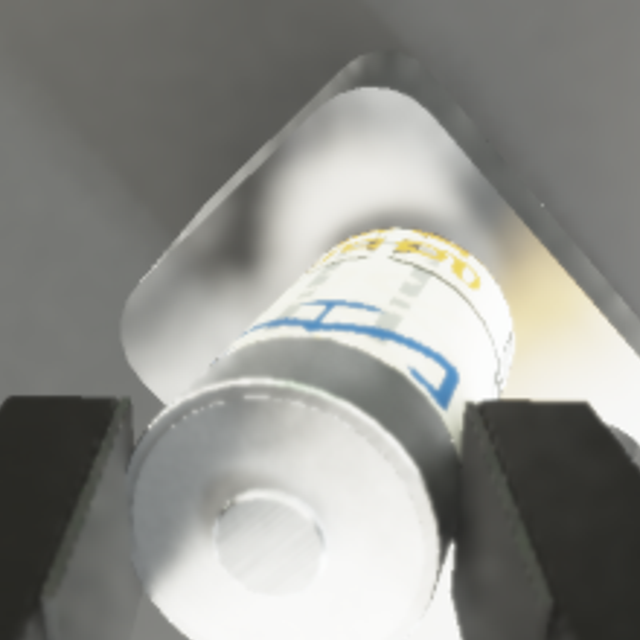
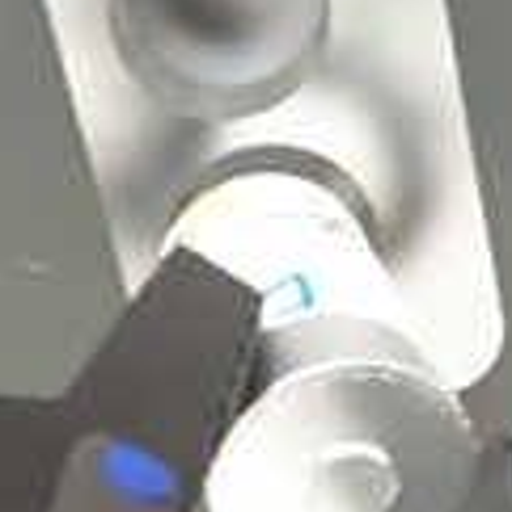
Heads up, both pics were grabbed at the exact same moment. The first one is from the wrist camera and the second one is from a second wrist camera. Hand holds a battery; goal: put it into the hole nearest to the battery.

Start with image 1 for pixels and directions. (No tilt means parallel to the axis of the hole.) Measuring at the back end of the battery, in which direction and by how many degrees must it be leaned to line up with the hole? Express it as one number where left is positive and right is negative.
-10°
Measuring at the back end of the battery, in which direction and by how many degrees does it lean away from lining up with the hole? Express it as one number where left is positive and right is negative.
+10°
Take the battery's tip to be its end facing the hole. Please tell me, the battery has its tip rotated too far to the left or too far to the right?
Too far to the right.
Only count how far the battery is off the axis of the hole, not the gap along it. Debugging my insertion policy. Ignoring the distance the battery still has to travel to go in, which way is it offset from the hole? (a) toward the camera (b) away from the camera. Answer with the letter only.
a
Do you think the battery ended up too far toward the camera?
Yes
